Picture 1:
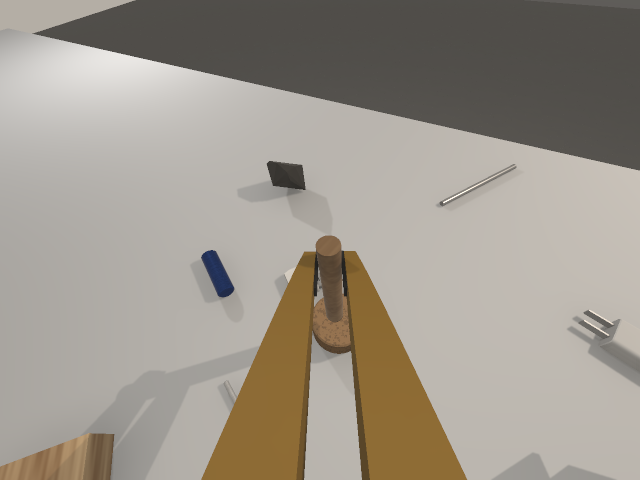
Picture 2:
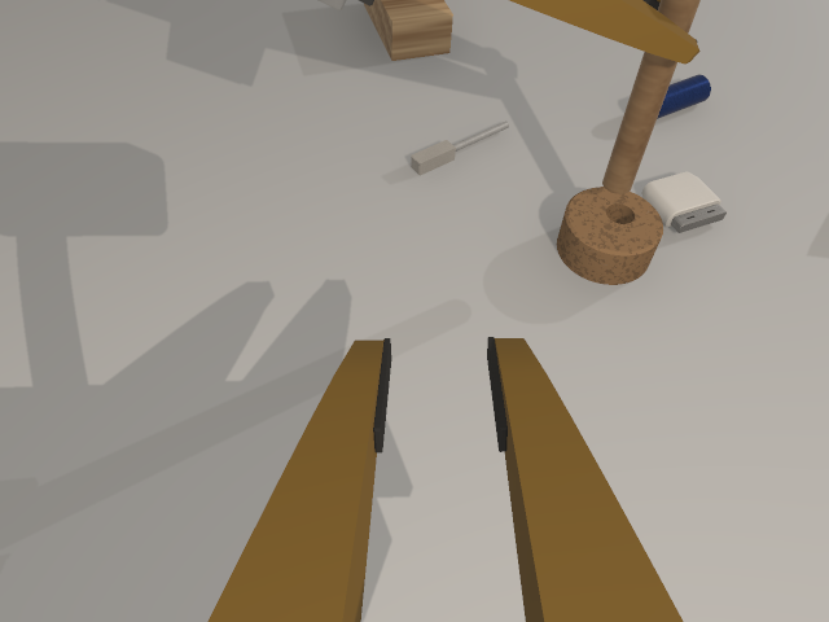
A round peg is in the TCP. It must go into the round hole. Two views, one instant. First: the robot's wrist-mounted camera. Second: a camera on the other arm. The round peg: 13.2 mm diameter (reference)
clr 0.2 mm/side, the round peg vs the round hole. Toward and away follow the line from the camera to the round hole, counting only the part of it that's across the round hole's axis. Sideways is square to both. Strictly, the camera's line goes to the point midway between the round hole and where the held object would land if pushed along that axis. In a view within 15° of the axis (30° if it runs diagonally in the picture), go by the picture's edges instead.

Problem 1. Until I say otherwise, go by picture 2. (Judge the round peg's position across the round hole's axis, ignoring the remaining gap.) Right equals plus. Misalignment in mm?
-6.0 mm

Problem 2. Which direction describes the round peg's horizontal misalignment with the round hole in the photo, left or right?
Left

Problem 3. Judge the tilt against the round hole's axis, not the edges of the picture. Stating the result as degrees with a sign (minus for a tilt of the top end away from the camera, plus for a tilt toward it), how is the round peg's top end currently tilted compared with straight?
-2°
